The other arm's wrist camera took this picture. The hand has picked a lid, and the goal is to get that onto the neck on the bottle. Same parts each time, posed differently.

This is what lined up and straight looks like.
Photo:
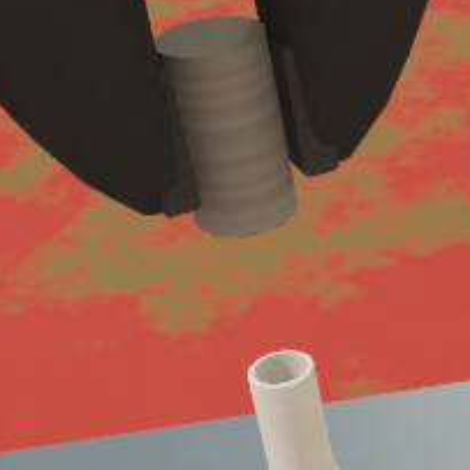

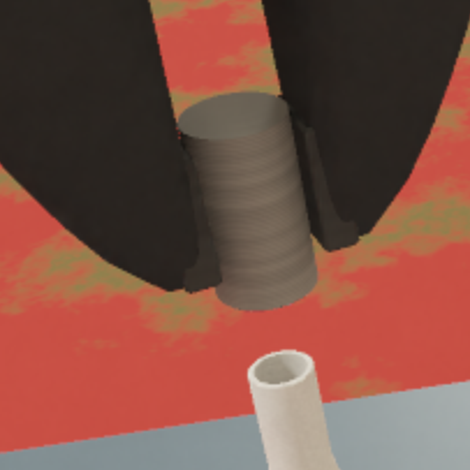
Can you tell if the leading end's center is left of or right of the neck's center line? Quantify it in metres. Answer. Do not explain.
right, 0.0007 m
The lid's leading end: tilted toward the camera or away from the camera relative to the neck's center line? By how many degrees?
away, 1°
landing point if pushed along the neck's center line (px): (288, 385)

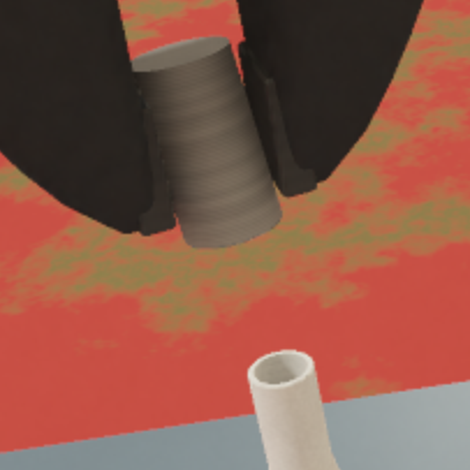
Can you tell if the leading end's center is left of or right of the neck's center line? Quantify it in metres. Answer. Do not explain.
left, 0.0023 m
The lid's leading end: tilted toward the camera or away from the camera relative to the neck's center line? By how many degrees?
toward, 8°
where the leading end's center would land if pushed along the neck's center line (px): (262, 355)

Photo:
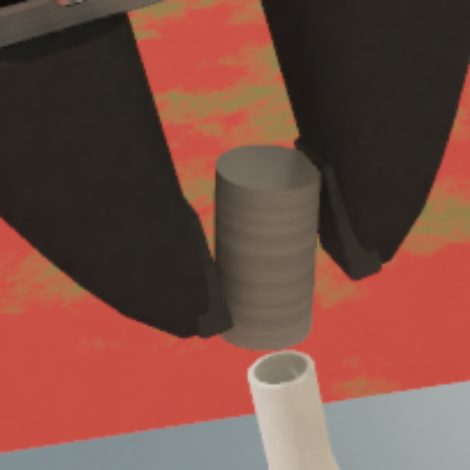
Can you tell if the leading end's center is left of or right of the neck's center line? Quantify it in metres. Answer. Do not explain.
left, 0.0013 m
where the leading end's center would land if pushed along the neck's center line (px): (271, 363)

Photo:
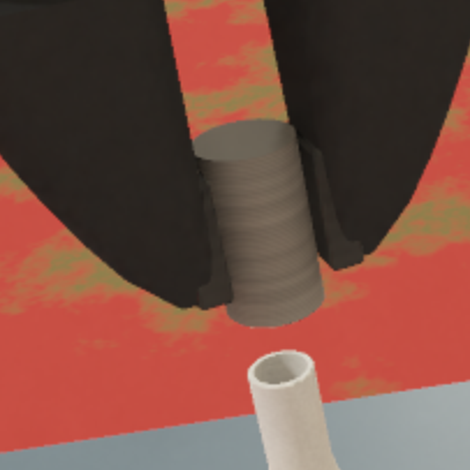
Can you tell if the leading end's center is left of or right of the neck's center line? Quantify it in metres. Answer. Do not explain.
right, 0.0014 m
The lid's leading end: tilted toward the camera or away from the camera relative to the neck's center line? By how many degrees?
toward, 2°
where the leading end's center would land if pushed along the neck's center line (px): (288, 363)

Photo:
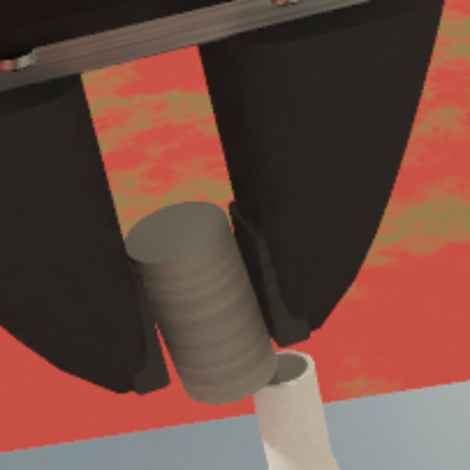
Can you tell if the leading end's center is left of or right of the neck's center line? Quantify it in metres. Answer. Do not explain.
left, 0.0075 m
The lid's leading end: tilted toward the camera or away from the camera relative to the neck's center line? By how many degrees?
away, 5°
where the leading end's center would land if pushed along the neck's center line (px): (232, 379)

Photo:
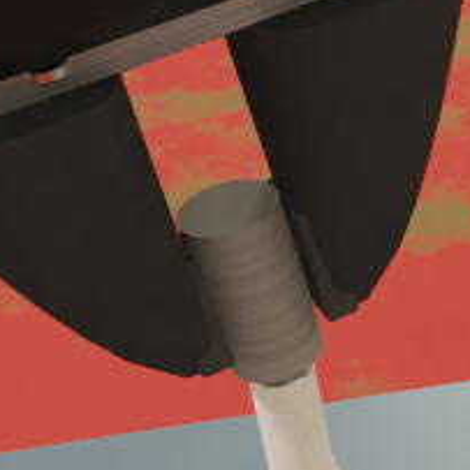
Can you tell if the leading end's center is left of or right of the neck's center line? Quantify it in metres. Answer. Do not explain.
0.0000 m
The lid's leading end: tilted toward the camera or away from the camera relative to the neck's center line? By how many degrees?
away, 4°
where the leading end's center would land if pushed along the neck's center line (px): (280, 368)

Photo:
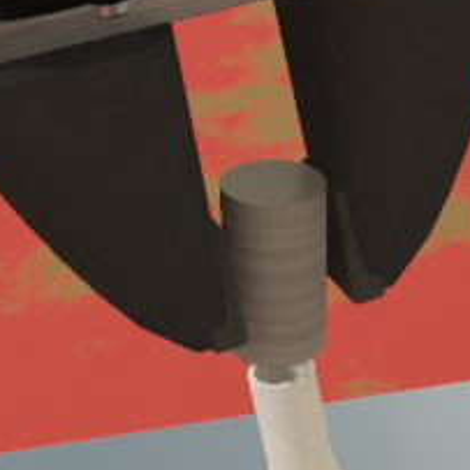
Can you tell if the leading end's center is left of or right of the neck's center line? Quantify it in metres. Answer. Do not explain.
right, 0.0003 m
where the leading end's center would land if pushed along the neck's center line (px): (283, 373)
